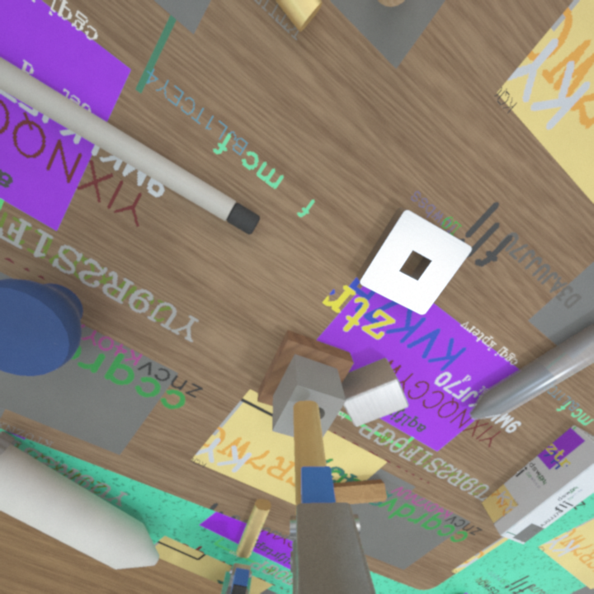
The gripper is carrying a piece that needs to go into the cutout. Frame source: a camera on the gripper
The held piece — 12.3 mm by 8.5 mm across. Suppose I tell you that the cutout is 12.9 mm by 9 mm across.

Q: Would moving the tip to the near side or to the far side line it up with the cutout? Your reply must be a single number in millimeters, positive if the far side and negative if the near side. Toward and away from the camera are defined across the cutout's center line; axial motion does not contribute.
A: 9.9

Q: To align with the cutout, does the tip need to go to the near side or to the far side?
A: Far side

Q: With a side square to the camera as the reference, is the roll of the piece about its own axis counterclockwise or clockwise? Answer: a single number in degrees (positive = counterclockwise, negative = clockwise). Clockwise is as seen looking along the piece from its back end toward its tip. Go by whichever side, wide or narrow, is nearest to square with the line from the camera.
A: -4

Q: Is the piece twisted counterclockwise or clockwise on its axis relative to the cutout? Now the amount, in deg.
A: Counterclockwise, 24 deg

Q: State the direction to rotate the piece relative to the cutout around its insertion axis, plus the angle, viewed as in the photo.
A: clockwise, 24°
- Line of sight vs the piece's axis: 41 deg
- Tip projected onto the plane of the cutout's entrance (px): (304, 398)

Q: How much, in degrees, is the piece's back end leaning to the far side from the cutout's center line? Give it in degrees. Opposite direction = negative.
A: -2
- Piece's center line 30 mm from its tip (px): (310, 460)
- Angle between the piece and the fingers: 2 deg
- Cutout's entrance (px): (313, 412)
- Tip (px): (305, 407)
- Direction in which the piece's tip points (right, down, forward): [-0.04, -0.38, 0.93]
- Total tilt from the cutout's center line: 2 deg
